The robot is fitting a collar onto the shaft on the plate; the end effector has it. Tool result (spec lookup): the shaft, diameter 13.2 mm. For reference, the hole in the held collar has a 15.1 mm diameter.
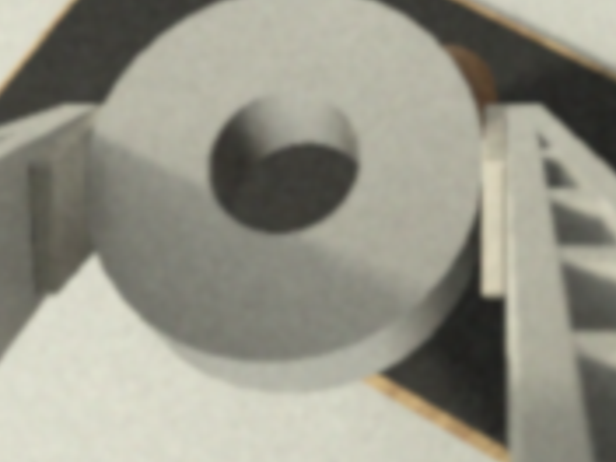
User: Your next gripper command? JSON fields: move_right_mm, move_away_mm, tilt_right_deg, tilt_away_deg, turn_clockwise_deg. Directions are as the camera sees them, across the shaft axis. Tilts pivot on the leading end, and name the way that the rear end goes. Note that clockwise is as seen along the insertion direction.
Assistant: {"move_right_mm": 17.7, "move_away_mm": 12.0, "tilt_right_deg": 0, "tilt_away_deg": 0, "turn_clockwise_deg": 0}

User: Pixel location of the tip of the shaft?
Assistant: [439, 87]

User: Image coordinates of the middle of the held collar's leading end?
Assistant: [303, 207]

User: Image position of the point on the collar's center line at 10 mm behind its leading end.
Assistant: [289, 173]

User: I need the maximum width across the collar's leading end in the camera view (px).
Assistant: 373 px

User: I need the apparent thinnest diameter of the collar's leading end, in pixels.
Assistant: 341 px

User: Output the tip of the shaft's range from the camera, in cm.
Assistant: 15.3 cm

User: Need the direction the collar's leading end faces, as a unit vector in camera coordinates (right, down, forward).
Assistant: [0.01, 0.49, 0.87]

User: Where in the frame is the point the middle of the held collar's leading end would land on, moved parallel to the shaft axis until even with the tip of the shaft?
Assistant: [307, 219]
